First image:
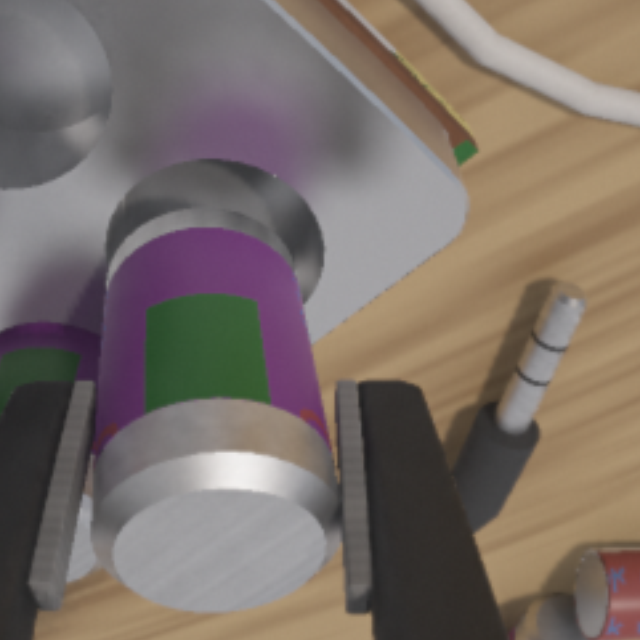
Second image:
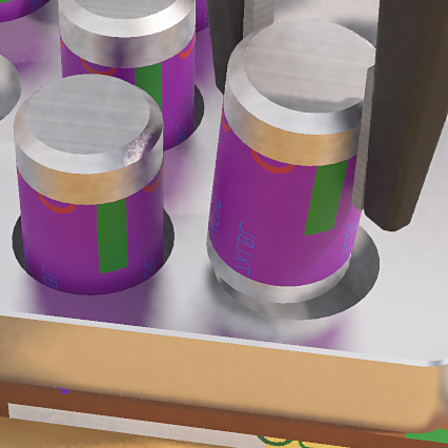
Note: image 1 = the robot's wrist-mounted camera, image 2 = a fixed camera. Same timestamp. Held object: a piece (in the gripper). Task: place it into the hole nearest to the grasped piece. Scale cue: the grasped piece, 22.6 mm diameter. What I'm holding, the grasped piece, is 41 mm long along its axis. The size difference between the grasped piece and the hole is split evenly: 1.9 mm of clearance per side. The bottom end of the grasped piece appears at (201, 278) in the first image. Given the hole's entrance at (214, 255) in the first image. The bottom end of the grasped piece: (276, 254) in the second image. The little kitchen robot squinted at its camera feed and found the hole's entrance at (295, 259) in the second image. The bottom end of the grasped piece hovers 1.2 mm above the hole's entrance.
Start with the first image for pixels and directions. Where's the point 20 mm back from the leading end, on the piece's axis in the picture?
(208, 393)
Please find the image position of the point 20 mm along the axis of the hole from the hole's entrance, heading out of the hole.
(202, 367)
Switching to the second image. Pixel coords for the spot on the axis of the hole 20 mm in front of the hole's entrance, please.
(303, 163)
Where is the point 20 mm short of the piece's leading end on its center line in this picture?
(292, 167)
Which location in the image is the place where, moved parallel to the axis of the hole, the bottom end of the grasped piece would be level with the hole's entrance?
(276, 259)
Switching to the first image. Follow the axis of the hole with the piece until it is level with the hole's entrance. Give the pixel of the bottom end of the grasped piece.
(202, 273)
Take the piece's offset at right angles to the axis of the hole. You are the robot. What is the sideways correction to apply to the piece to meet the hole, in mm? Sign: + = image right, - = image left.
+1.2 mm
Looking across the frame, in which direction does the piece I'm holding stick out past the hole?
To the left.
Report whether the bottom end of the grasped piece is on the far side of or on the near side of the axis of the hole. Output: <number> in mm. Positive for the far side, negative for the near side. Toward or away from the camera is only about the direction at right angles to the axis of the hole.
2.8
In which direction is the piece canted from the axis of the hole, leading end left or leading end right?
Left
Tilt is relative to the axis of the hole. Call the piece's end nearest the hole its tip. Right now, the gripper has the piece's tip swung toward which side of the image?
Left
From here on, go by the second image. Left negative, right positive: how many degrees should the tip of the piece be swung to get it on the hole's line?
4°
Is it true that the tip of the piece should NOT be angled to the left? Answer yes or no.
yes
